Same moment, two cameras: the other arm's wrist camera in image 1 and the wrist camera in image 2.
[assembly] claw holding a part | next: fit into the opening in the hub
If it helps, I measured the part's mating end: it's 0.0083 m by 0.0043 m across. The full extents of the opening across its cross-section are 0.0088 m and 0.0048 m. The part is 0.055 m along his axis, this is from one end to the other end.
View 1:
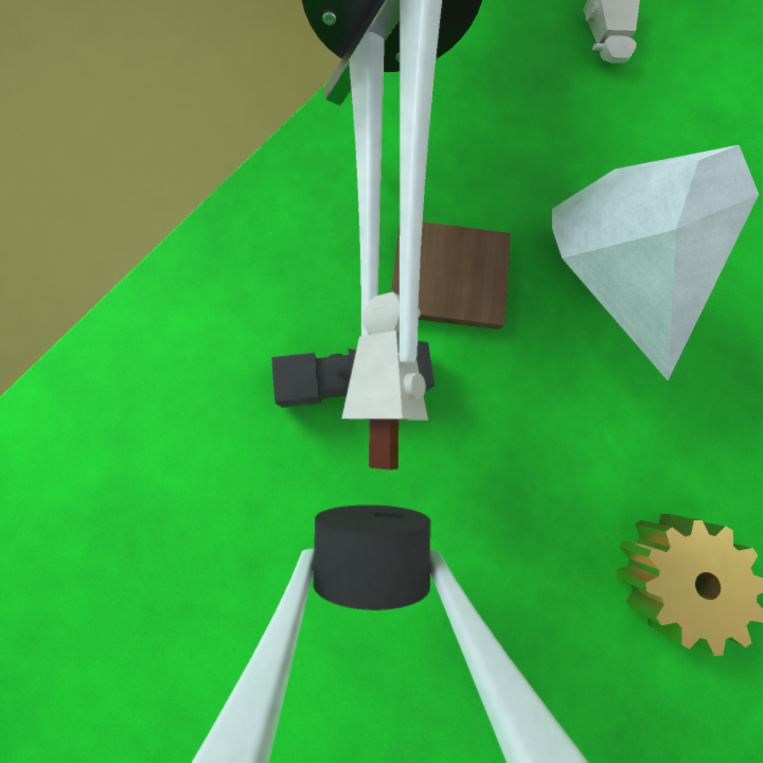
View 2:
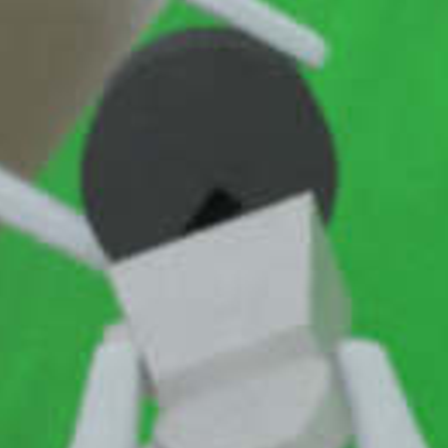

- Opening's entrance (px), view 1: [389, 515]
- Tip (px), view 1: [383, 468]
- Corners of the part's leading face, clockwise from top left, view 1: [369, 467], [377, 467], [397, 469], [389, 470]
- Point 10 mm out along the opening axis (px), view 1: [389, 481]
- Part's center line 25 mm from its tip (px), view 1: [384, 387]
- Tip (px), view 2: [223, 242]
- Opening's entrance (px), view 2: [211, 222]
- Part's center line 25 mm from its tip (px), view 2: [235, 322]
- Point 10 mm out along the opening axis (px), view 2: [212, 246]
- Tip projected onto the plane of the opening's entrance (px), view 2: [220, 209]
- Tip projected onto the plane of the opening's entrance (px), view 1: [382, 514]
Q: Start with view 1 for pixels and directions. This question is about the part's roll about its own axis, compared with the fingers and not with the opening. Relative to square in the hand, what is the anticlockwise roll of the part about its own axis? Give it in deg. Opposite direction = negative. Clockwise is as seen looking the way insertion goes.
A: 20
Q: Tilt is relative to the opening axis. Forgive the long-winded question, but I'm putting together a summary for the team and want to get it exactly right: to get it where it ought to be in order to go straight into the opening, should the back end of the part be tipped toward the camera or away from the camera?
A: Toward
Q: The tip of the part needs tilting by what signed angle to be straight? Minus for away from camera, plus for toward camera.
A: -2°
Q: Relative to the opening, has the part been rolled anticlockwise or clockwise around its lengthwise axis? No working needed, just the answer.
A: Clockwise
